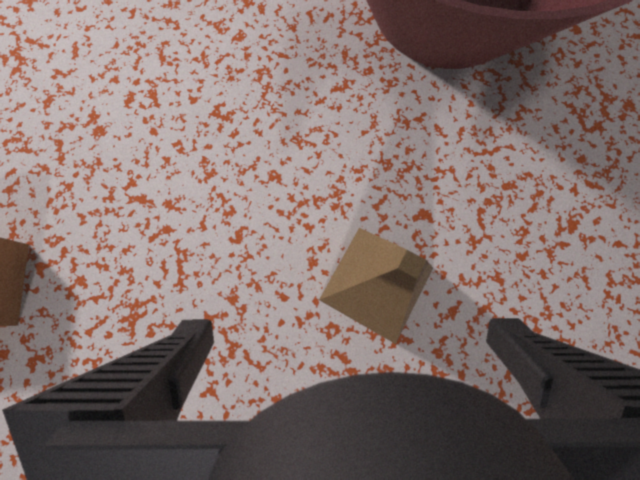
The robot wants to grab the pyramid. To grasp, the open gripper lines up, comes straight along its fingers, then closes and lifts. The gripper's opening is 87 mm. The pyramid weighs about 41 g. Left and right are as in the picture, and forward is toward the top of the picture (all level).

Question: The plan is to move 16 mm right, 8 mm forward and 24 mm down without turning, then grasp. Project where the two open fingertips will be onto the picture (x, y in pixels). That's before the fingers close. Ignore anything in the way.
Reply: (275, 307) and (497, 306)

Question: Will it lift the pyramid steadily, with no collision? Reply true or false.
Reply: false

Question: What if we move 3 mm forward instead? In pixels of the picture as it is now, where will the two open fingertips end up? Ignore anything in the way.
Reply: (214, 323) and (485, 321)

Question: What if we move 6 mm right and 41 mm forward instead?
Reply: (240, 207) and (492, 206)

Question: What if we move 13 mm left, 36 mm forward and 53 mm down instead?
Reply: (225, 252) and (401, 251)
